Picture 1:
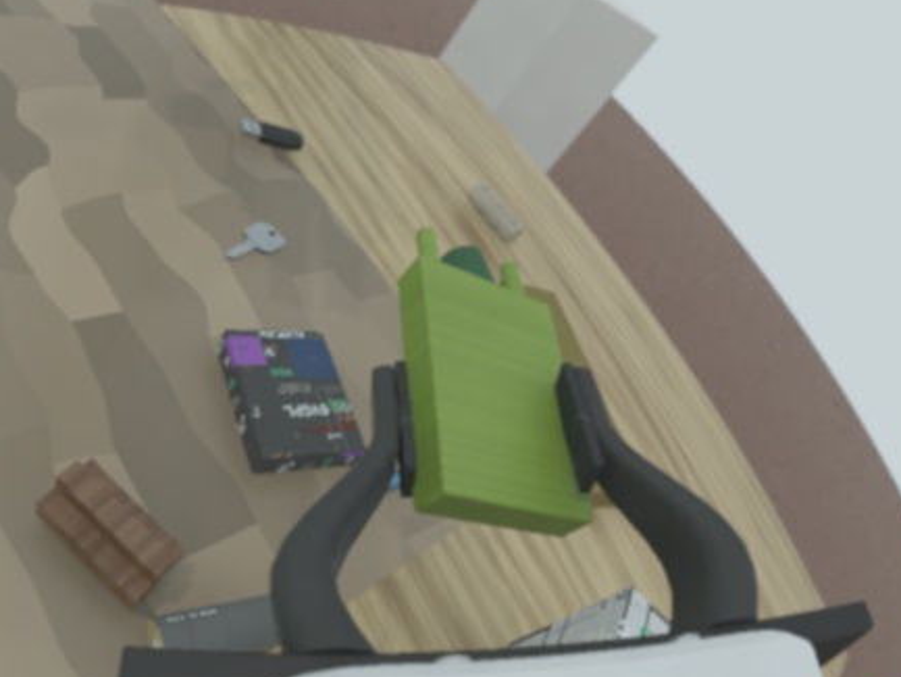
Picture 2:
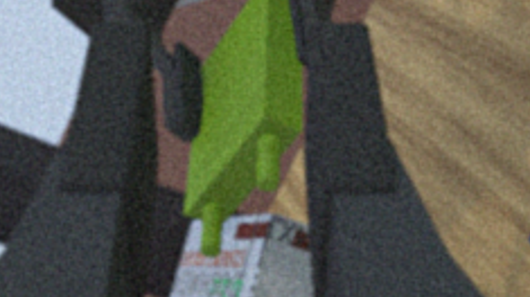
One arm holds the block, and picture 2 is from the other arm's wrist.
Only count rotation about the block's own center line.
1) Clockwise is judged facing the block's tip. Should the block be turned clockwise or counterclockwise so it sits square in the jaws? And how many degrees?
Clockwise, 26 degrees
